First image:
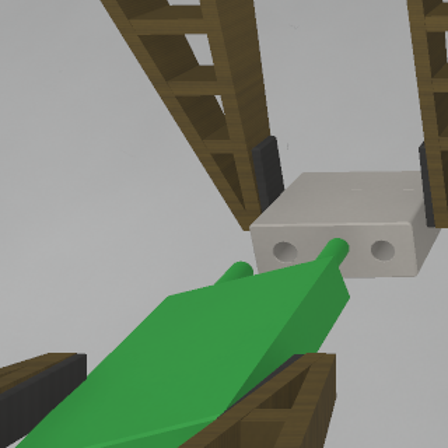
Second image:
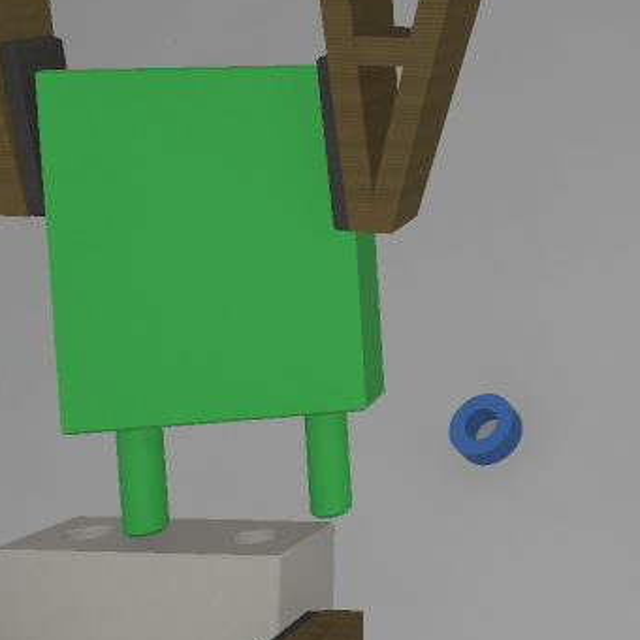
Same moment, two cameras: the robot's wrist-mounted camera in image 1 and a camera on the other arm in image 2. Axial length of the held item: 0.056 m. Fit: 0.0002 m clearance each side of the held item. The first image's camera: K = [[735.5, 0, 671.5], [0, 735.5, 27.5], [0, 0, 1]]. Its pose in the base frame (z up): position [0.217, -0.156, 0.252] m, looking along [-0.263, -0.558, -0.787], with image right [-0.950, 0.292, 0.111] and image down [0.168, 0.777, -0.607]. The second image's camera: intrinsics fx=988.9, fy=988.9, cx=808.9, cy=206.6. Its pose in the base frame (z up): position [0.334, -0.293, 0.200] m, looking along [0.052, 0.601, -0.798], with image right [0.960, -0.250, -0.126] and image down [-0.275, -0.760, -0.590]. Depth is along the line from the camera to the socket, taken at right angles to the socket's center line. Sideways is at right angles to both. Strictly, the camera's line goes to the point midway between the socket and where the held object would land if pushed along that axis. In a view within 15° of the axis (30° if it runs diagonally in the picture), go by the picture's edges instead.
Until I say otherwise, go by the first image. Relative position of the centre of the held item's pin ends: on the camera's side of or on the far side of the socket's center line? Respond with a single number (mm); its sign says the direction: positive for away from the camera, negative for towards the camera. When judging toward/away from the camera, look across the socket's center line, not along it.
5.7
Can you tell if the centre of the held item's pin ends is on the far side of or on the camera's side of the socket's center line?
far side
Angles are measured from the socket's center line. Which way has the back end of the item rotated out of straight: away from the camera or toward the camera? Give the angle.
Toward the camera, 4°
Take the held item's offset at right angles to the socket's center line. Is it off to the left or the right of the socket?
left
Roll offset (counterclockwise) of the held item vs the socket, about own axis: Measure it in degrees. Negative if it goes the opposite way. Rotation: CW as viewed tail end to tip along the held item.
12
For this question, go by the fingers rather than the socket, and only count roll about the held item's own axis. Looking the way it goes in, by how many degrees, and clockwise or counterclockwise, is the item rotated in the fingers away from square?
It's rotated 12° counterclockwise away from square.
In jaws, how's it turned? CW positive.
-12°
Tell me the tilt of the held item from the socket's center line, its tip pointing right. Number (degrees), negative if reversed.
0
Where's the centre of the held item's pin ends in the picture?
(291, 258)
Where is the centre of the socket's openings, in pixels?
(333, 252)
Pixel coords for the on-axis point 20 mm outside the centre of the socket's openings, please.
(289, 312)
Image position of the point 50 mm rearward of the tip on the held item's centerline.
(147, 436)
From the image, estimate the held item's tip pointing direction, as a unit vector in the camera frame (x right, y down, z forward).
[-0.07, -0.24, 0.97]
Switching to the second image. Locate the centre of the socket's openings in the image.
(171, 534)
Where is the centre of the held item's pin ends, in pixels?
(240, 522)
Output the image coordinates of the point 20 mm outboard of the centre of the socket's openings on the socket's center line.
(174, 374)
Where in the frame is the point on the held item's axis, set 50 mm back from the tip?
(214, 122)
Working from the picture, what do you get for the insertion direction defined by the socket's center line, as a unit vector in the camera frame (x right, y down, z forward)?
[-0.01, 1.00, -0.01]
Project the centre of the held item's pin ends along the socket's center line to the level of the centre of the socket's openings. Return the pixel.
(240, 535)
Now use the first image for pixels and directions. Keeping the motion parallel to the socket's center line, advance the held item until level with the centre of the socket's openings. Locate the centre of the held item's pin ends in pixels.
(294, 253)
